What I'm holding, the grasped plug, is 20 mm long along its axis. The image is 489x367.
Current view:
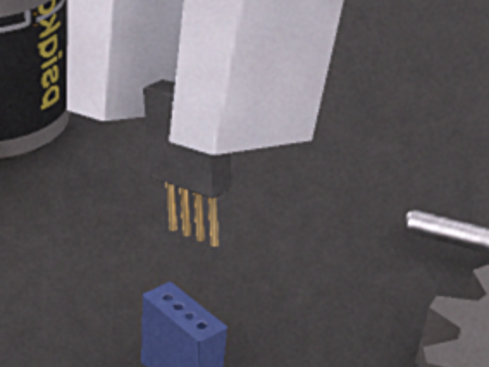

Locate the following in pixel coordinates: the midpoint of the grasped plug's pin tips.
(193, 236)
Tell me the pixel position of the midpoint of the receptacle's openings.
(184, 310)
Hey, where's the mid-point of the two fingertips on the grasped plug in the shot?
(187, 124)
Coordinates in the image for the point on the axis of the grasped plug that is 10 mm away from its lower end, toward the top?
(189, 167)
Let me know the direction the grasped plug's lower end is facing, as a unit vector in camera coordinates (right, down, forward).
[0.09, 0.82, 0.56]
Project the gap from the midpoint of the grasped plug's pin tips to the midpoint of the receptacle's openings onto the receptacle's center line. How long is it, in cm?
1.19 cm
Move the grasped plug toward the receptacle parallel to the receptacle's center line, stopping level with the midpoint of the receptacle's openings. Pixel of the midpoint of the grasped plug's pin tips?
(189, 306)
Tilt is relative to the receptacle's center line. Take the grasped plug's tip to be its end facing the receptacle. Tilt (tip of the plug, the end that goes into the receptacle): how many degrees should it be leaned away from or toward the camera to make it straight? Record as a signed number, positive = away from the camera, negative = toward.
8°
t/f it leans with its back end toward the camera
false
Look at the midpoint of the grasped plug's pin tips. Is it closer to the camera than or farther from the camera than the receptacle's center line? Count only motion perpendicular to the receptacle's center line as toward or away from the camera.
farther
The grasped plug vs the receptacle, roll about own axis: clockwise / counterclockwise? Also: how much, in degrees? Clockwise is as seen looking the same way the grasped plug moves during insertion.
counterclockwise, 7 deg
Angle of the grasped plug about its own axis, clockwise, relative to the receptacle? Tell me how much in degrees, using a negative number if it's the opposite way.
-7
